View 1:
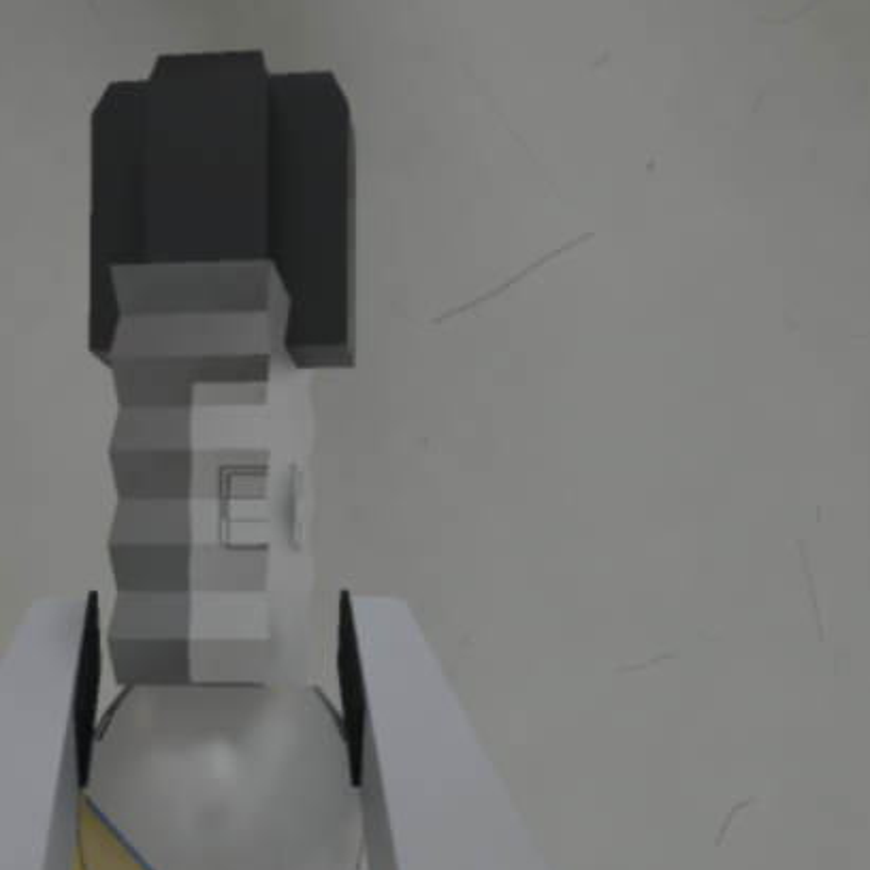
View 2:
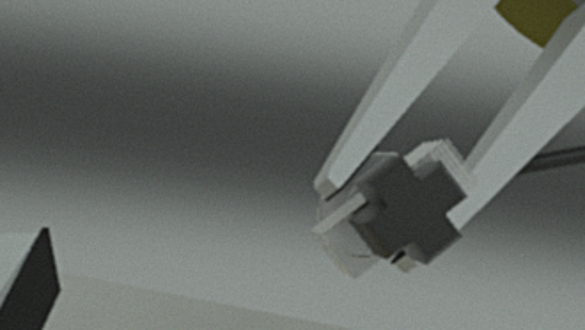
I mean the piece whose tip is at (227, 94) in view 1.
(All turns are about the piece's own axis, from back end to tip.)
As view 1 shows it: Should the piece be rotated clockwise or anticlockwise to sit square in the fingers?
Clockwise
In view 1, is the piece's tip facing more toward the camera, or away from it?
Away
